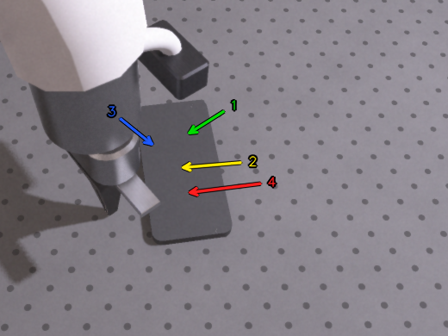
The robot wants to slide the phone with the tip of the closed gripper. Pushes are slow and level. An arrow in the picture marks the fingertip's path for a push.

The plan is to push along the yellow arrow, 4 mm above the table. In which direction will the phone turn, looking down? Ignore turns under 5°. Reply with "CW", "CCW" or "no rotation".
no rotation
